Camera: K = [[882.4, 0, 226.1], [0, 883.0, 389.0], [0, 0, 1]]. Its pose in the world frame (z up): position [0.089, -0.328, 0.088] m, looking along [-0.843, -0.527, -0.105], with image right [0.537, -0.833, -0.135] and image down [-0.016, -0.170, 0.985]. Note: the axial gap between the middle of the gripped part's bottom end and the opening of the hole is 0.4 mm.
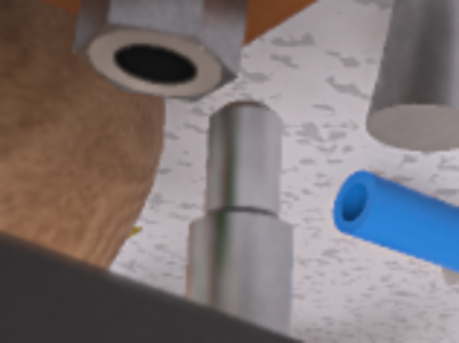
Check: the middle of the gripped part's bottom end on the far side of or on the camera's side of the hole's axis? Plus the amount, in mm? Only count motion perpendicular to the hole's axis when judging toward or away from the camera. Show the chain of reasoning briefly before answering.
Tip at [246, 111], hole at [155, 65]
Gap along the axis ≈ 0.4 mm
Pushed straight in, it lands at [246, 108]
Its miss has a component of 27.0 px away from the camera
Scale that way ≈ 3.93 px/mm
Offset = 27.0 / 3.93 = 6.9 mm
=> far side, 6.9 mm
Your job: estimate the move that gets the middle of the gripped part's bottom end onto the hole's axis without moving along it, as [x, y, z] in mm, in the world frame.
[1.1, 12.6, 0.0]
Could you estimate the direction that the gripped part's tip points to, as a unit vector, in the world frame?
[-0.07, 0.07, -1.00]
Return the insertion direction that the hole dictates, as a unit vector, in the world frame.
[0.00, 0.00, -1.00]
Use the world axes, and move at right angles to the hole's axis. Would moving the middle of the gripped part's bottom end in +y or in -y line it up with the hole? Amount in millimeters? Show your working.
Move right ≈ -10.7 mm, along [0.46, -0.89, 0.00]
Move away from the camera ≈ -6.9 mm, along [-0.89, -0.46, 0.00]
y: -10.7 × -0.89 + -6.9 × -0.46 = 12.7 mm
=> +y, 12.7 mm
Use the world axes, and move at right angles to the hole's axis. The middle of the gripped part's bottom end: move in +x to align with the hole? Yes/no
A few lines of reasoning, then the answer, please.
Move right ≈ -10.7 mm, along [0.46, -0.89, 0.00]
Move away from the camera ≈ -6.9 mm, along [-0.89, -0.46, 0.00]
x: -10.7 × 0.46 + -6.9 × -0.89 = 1.2 mm
=> yes
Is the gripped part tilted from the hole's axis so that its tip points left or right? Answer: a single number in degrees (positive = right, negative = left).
-5
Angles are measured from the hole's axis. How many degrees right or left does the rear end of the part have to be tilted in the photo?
5° left.
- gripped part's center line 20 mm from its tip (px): [239, 280]
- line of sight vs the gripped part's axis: 65°
